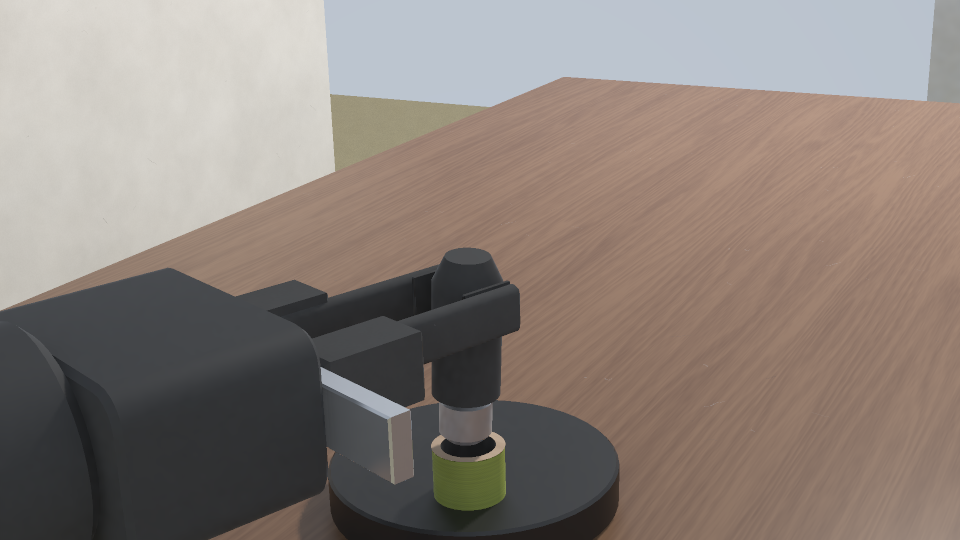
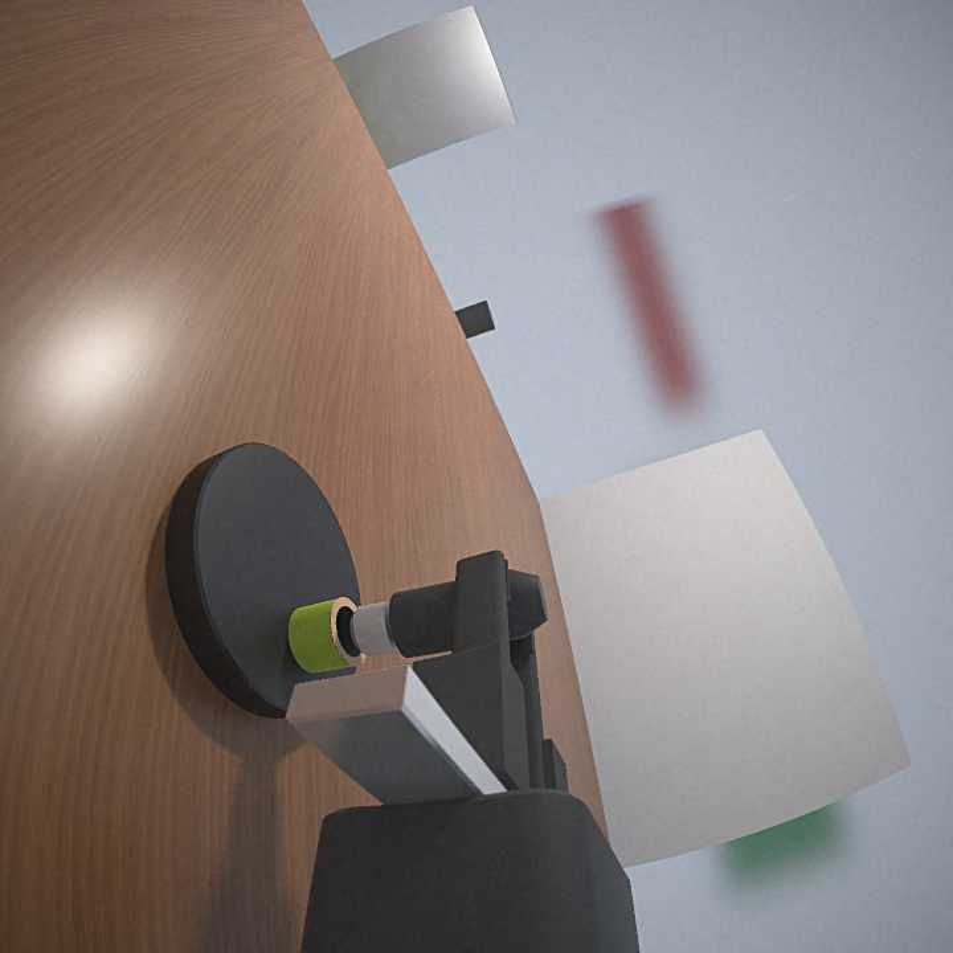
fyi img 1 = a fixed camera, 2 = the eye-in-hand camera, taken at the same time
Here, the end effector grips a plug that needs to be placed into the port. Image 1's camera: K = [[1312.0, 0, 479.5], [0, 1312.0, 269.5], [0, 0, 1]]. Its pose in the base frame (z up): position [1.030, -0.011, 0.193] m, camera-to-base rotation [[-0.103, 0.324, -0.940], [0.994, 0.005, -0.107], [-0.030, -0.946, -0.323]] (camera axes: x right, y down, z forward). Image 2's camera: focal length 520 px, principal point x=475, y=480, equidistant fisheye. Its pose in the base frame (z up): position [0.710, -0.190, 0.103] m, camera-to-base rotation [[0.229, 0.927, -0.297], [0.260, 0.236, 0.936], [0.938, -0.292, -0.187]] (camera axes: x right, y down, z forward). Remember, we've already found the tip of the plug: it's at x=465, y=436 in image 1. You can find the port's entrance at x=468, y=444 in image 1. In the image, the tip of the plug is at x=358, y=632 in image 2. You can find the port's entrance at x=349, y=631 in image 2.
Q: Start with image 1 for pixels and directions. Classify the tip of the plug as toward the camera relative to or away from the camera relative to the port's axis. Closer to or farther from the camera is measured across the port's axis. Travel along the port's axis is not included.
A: Toward
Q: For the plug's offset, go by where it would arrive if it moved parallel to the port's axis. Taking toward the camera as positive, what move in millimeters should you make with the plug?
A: -1 mm
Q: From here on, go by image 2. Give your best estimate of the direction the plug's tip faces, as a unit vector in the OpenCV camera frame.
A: [-0.96, 0.23, 0.15]
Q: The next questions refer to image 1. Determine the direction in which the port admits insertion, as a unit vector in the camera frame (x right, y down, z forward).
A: [0.03, 0.95, 0.32]
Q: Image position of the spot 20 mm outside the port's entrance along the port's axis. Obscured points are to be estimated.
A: x=465, y=379
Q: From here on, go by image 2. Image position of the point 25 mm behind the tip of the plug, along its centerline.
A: x=439, y=618
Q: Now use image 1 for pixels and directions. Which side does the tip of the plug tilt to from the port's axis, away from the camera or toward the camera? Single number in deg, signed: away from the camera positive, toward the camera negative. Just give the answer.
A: 3
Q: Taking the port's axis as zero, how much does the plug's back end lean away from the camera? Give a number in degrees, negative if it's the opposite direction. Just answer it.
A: -3
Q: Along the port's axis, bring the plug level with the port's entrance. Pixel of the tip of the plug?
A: x=465, y=446
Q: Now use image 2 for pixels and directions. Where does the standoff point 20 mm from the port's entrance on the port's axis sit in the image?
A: x=411, y=617
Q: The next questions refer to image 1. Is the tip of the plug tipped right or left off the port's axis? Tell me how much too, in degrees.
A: 3 degrees left
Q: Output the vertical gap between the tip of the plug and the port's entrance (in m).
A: 0.003
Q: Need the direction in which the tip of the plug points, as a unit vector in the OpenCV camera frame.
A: [-0.02, 0.93, 0.37]
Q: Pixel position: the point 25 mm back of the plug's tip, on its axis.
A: x=466, y=355
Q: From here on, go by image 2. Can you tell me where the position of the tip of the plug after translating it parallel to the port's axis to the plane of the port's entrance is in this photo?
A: x=349, y=634
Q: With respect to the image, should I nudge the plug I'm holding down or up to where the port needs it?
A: up
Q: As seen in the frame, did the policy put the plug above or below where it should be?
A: Below
